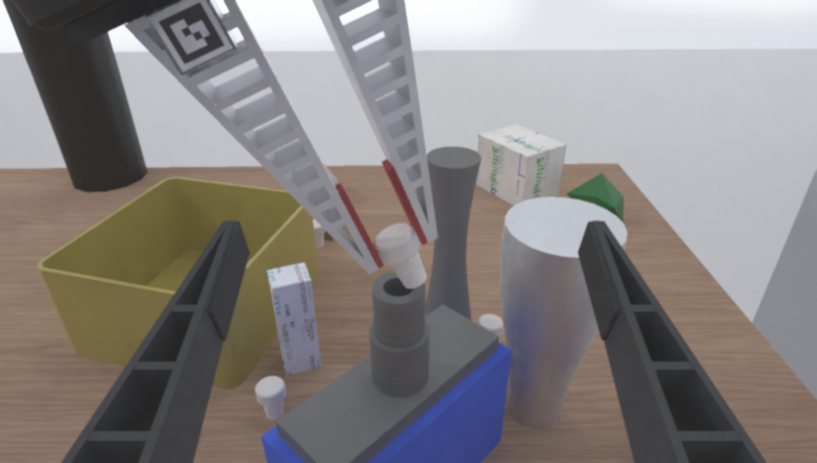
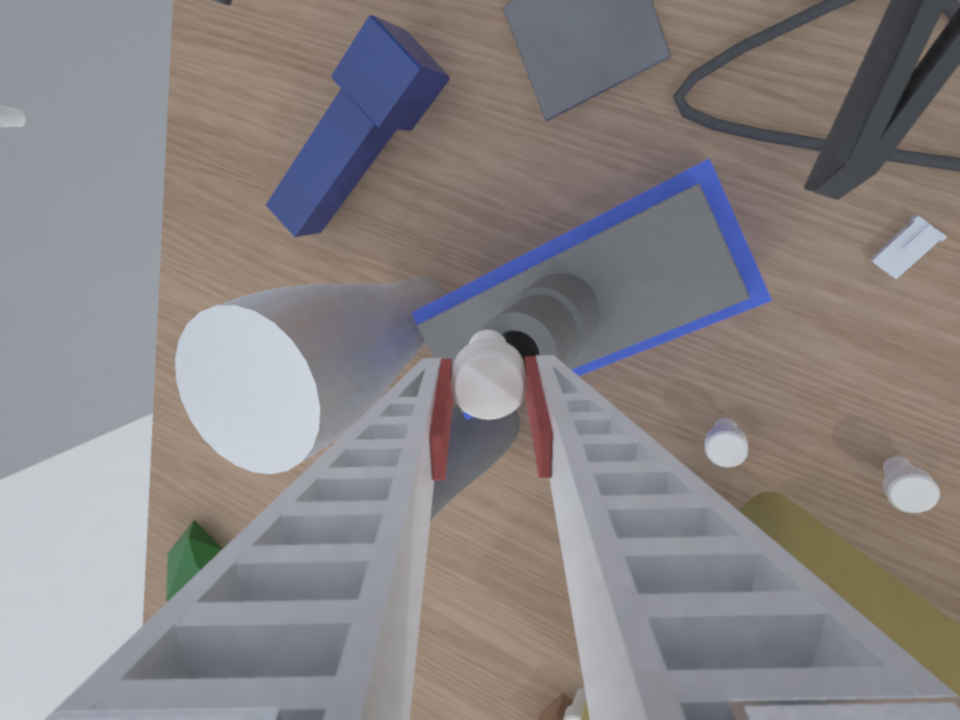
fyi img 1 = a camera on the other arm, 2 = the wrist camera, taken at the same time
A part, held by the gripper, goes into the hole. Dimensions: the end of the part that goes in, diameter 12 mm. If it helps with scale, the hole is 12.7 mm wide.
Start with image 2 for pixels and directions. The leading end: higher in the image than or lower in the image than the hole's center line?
higher
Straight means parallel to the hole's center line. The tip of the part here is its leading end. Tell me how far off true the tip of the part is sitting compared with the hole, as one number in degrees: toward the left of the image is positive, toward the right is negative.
21°
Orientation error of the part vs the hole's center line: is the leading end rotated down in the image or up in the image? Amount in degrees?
up, 4°
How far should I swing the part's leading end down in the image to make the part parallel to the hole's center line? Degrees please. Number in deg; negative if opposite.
4
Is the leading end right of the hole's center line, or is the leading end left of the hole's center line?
left
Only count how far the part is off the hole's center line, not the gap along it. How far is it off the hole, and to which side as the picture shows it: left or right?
6.4 mm to the left
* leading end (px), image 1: [415, 280]
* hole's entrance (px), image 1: [398, 286]
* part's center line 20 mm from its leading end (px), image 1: [396, 242]
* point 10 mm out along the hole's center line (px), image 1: [398, 266]
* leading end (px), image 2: [487, 347]
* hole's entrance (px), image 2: [515, 354]
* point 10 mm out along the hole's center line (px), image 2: [503, 365]
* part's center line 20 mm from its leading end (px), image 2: [488, 380]
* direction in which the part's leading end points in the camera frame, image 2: [0.00, -0.38, 0.92]
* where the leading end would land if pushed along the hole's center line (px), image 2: [492, 344]
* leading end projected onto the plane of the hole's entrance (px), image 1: [415, 286]
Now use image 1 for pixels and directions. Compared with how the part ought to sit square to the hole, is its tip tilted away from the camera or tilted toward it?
Away from the camera
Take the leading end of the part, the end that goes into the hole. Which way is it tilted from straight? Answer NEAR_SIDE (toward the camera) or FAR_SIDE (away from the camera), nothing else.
FAR_SIDE
